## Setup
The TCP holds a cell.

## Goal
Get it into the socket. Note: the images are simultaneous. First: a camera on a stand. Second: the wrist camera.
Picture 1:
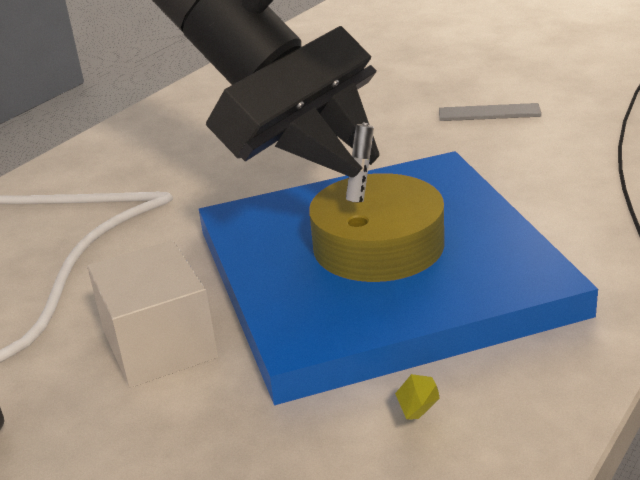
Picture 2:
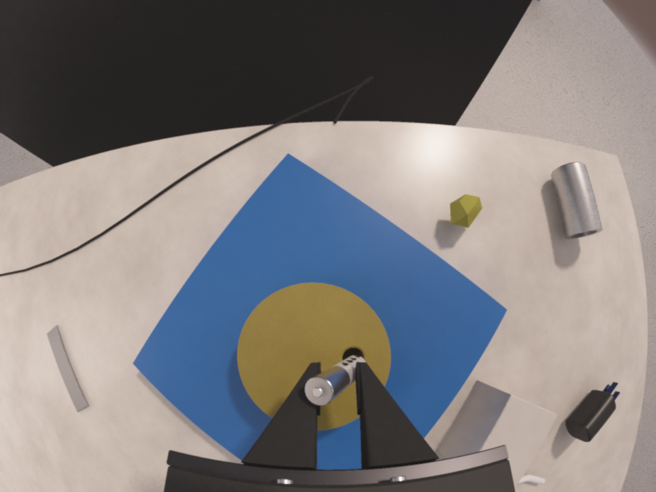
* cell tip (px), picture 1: [354, 200]
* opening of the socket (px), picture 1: [357, 220]
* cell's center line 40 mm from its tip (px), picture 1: [364, 132]
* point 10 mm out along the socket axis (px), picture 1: [356, 206]
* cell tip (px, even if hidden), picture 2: [355, 365]
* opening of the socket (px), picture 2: [353, 358]
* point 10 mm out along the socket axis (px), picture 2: [355, 362]
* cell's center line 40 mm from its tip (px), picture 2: [323, 388]
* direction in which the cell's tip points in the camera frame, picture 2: [0.37, 0.18, 0.91]
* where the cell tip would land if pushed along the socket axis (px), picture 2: [353, 360]
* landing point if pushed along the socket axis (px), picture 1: [356, 220]
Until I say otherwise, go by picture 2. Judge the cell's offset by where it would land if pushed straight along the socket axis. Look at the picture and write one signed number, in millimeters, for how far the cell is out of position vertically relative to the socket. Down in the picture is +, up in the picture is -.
+1.1 mm
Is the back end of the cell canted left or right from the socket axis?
left
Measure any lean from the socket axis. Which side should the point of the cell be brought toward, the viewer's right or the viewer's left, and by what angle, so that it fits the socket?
The viewer's left, 22°
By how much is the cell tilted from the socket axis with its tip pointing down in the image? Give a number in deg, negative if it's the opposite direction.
-1
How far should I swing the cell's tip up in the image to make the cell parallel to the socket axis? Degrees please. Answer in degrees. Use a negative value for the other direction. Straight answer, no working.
-1
